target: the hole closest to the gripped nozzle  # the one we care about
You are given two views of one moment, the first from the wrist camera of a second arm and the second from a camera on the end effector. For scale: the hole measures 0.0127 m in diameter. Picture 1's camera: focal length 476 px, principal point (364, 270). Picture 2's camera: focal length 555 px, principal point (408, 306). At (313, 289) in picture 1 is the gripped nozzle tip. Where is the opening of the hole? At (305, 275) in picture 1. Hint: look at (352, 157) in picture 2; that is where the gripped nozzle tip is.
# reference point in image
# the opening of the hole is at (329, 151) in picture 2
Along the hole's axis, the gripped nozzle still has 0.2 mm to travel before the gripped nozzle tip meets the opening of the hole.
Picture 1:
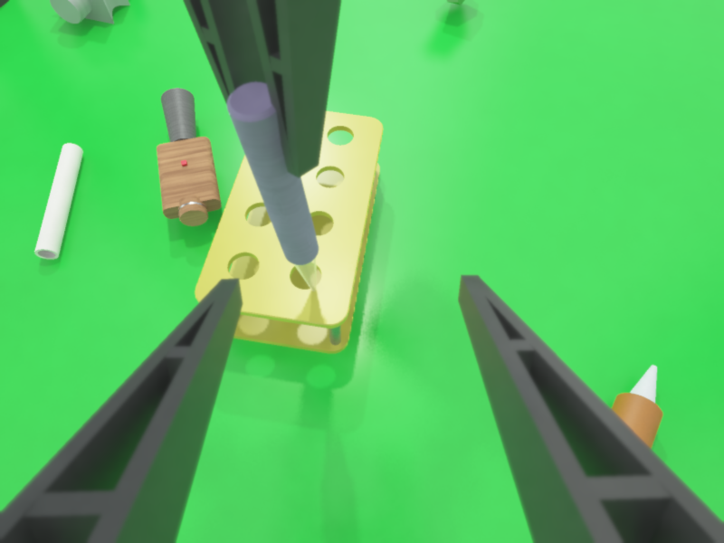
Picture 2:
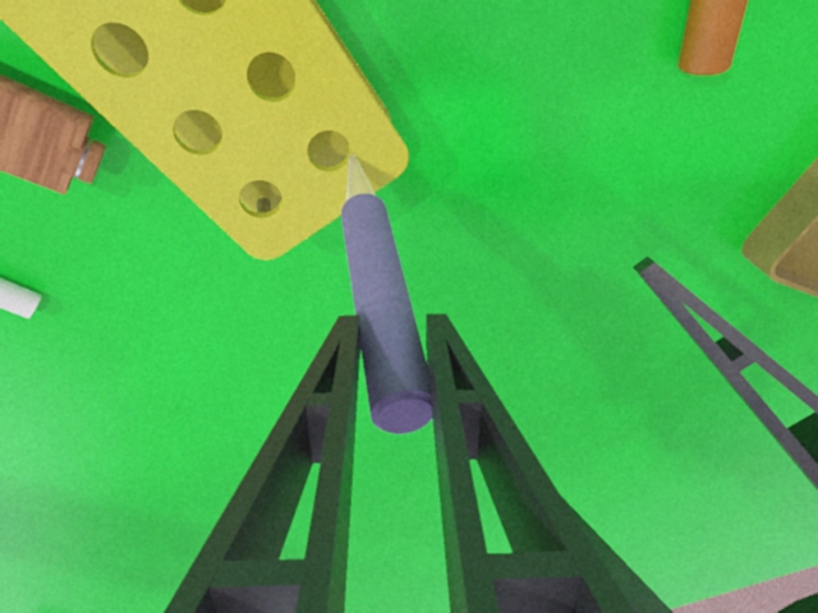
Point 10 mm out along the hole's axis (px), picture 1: (303, 262)
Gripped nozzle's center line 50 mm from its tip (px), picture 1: (290, 216)
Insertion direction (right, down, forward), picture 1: [-0.03, 0.48, 0.88]
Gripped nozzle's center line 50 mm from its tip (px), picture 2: (373, 259)
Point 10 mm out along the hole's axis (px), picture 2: (332, 166)
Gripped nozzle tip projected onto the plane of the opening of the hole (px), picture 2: (352, 157)
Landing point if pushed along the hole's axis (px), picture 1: (314, 289)
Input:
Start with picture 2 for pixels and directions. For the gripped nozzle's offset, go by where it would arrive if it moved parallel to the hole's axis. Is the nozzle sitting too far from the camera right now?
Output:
Yes
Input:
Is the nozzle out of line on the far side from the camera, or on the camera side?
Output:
On the far side from the camera, 3.6 mm.
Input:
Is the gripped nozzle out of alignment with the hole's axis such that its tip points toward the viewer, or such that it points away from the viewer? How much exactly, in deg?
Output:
Toward, 3°
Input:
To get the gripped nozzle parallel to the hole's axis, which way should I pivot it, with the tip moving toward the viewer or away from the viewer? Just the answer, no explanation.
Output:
Away
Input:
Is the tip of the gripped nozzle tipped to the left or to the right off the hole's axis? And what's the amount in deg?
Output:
Right, 3°
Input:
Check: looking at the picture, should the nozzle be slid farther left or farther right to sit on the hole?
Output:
Farther left
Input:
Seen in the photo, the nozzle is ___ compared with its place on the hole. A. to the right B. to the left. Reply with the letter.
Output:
A
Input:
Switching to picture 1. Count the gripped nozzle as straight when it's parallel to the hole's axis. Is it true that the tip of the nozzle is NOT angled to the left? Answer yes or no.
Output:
yes
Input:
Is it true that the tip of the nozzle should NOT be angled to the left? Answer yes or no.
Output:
no
